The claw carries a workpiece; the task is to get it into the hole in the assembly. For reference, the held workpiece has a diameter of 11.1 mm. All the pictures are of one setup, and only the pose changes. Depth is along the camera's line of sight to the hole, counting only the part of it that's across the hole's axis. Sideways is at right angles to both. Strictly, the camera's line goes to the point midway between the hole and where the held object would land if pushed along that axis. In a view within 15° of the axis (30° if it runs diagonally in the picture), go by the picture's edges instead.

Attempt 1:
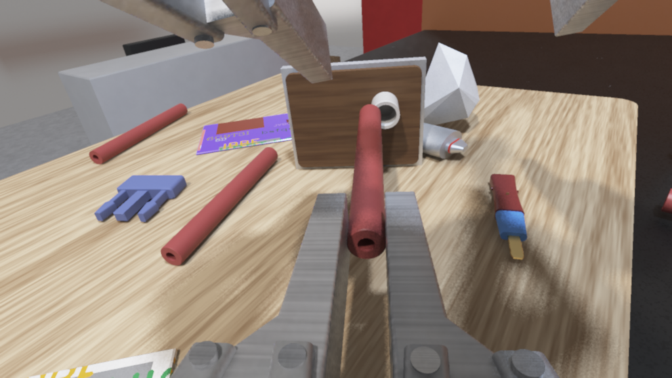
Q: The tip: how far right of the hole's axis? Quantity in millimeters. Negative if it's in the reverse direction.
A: -7.9
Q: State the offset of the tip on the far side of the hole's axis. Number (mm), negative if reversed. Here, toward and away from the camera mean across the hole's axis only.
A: -2.2
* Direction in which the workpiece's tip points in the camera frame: [0.09, -0.52, 0.85]

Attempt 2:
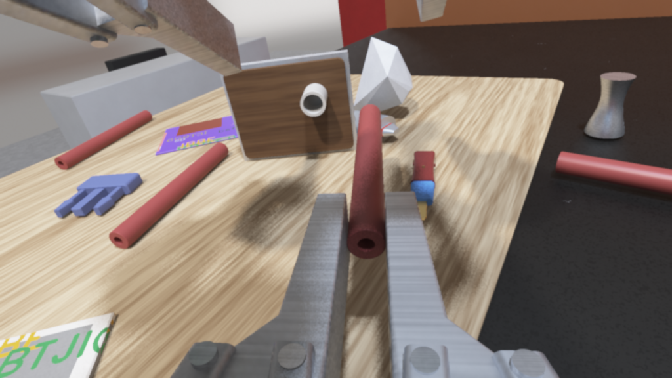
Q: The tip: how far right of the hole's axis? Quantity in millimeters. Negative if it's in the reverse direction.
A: 31.7
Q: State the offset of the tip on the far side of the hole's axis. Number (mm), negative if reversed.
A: -6.3
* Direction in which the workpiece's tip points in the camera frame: [0.09, -0.52, 0.85]

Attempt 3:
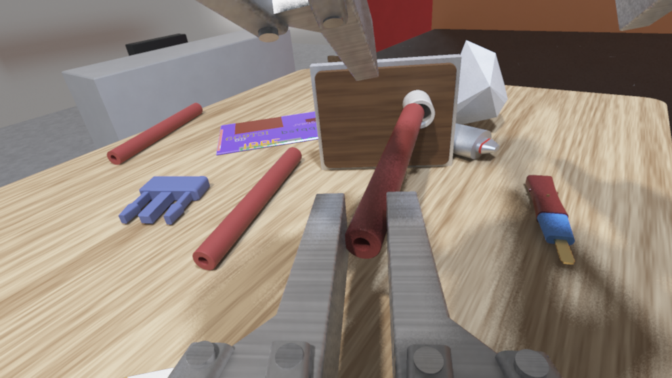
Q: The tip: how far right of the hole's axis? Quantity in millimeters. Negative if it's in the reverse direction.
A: -3.0
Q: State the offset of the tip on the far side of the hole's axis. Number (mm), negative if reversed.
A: -2.3
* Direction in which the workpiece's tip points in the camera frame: [0.31, -0.52, 0.80]

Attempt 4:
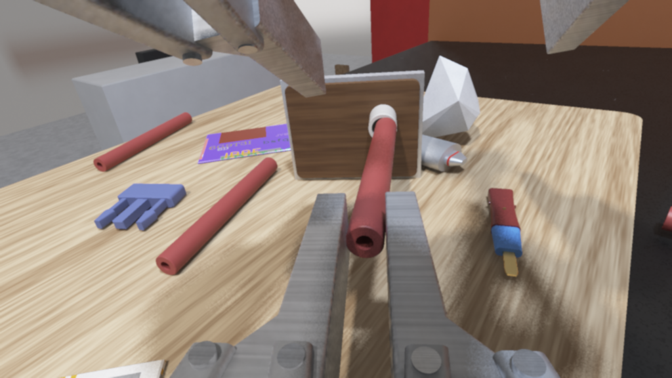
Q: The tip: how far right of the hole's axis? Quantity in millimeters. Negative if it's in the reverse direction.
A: 1.7
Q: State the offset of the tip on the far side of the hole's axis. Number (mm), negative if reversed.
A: -0.7
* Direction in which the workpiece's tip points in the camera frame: [0.18, -0.46, 0.87]

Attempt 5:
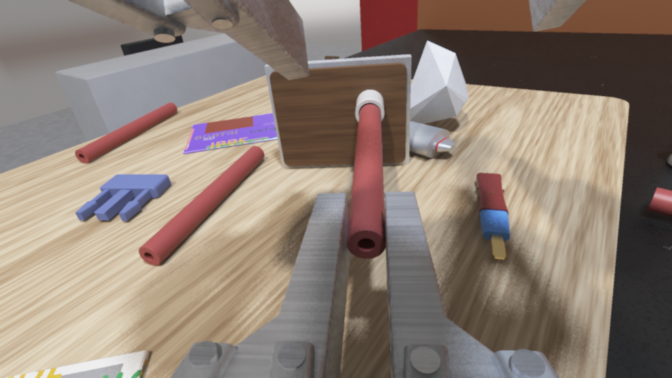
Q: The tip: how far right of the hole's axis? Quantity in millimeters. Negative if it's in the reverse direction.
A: 0.2
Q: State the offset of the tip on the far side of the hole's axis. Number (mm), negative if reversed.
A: 0.2
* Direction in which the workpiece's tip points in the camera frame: [0.09, -0.52, 0.85]

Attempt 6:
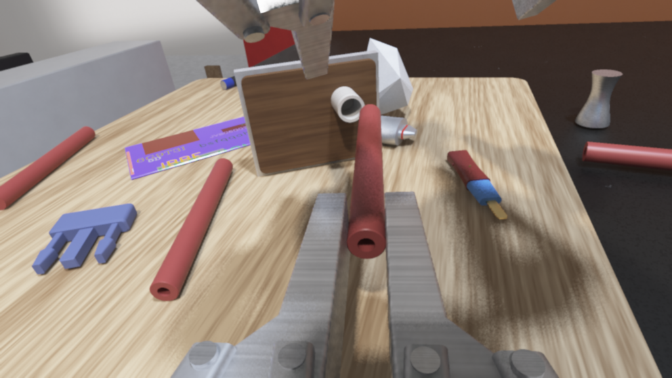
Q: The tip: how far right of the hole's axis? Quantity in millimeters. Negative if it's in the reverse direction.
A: 7.1
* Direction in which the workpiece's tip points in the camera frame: [0.09, -0.52, 0.85]

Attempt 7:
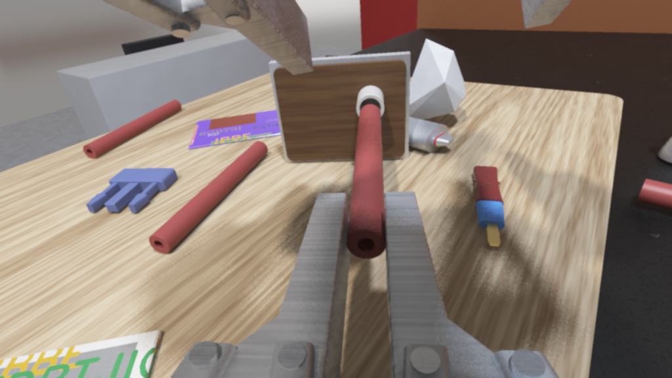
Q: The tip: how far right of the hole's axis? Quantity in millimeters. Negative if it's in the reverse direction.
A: 0.0
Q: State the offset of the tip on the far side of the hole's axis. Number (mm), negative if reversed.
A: 0.0
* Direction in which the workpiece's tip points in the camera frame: [0.09, -0.52, 0.85]

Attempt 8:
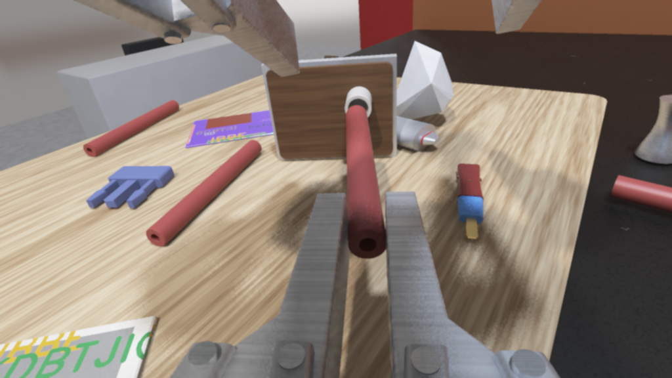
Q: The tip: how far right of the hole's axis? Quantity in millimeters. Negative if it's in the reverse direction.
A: -0.4
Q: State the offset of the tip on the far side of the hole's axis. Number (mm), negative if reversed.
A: -2.4
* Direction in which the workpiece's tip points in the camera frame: [0.02, -0.52, 0.85]
